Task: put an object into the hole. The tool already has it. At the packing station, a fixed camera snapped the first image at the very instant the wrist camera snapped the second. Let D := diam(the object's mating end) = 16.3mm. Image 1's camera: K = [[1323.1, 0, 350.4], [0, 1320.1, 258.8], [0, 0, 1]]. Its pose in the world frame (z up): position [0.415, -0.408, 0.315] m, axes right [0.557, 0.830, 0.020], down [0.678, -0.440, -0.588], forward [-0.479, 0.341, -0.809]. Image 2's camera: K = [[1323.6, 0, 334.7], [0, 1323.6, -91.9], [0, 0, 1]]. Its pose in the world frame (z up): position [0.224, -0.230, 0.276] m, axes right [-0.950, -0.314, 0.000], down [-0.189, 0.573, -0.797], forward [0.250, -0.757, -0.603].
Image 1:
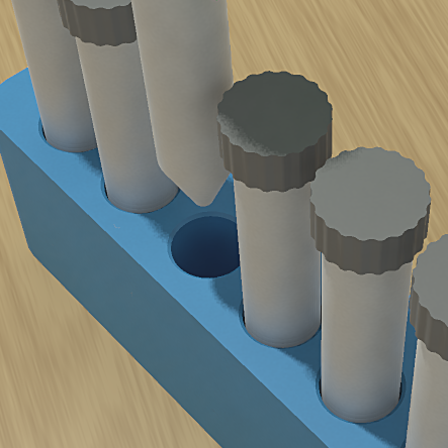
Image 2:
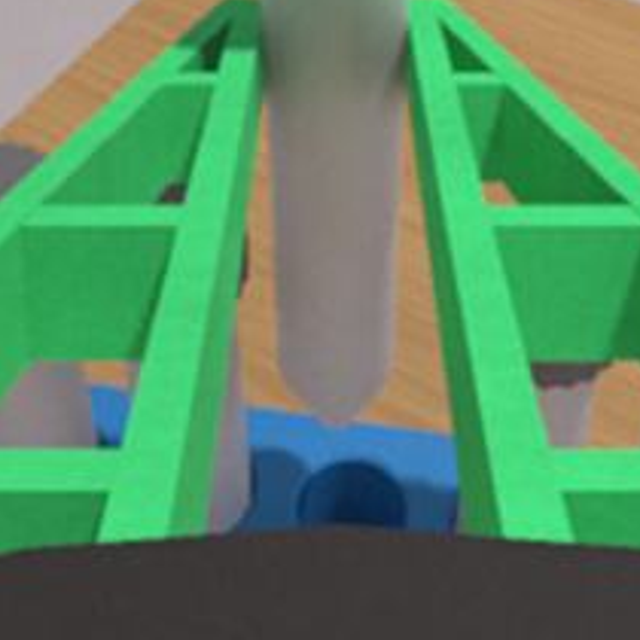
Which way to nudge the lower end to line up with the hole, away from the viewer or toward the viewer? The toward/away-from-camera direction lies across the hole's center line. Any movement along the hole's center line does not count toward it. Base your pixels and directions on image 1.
away
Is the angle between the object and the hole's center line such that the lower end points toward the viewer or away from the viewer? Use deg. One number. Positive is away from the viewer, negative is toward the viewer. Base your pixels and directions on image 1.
0
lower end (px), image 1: (203, 198)
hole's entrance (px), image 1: (209, 244)
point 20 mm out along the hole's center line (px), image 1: (203, 187)
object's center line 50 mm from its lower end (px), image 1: (182, 23)
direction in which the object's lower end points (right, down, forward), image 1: [-0.01, 0.58, 0.81]
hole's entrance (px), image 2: (351, 508)
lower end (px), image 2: (335, 416)
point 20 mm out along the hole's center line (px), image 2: (352, 436)
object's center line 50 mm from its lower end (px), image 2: (335, 184)
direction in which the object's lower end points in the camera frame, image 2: [0.00, 0.80, 0.60]
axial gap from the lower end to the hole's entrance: 20.8 mm
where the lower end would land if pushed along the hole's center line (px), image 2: (335, 492)
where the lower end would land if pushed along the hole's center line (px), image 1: (210, 257)
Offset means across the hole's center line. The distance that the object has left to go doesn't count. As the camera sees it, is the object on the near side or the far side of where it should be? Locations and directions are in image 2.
the far side
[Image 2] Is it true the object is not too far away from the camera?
No
